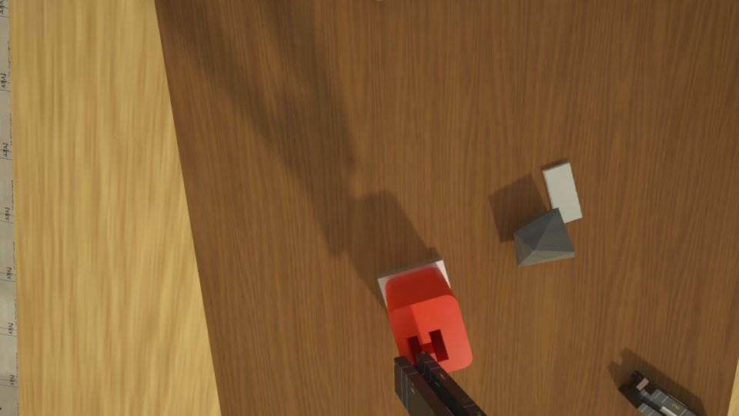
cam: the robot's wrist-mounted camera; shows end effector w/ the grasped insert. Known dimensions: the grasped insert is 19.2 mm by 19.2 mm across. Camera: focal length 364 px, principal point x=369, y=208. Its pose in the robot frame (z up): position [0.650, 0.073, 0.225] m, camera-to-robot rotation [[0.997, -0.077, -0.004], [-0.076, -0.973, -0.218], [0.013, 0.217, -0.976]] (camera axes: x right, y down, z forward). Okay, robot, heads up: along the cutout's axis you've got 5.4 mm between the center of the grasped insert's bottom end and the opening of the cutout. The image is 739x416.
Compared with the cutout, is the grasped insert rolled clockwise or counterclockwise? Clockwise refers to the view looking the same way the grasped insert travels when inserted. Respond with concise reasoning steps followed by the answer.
Across its tip, its midline runs from x=394, y=374 to x=426, y=367
Matched to the cutout, that would run from x=395, y=379 to x=426, y=363
So it's rolled about 16° clockwise
Final answer: clockwise
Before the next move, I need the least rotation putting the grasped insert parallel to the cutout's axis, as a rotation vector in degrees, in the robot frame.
[4, -17, 0]
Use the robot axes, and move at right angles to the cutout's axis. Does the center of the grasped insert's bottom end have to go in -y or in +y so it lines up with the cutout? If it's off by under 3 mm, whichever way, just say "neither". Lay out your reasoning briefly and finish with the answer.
Move right ≈ 11.6 mm, along [0.99, 0.16, 0.00]
Move away from the camera ≈ -7.1 mm, along [0.16, -0.99, 0.00]
y: 11.6 × 0.16 + -7.1 × -0.99 = 8.9 mm
Final answer: +y
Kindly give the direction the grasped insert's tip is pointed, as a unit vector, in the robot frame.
[-0.30, -0.07, -0.95]
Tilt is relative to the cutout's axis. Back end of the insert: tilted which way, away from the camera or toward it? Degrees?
Toward the camera, 2°
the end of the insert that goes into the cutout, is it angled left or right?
left
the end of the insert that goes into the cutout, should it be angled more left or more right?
right
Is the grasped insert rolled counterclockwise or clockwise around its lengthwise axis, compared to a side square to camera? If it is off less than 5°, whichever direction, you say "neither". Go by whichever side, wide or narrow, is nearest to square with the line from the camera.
clockwise
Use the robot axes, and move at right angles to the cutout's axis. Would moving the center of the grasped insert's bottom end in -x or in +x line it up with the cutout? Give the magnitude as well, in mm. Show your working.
Move right ≈ 11.6 mm, along [0.99, 0.16, 0.00]
Move away from the camera ≈ -7.1 mm, along [0.16, -0.99, 0.00]
x: 11.6 × 0.99 + -7.1 × 0.16 = 10.3 mm
Final answer: 10.3 mm +x
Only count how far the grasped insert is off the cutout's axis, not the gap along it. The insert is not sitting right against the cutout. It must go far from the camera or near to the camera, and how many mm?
Near to the camera, by 7.1 mm.
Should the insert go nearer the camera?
Yes
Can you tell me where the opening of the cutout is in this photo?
x=427, y=348
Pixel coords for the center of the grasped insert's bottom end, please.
x=410, y=370
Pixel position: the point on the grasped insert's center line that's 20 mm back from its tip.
x=427, y=392
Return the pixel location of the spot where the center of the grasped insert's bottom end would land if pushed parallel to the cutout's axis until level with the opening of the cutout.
x=409, y=364
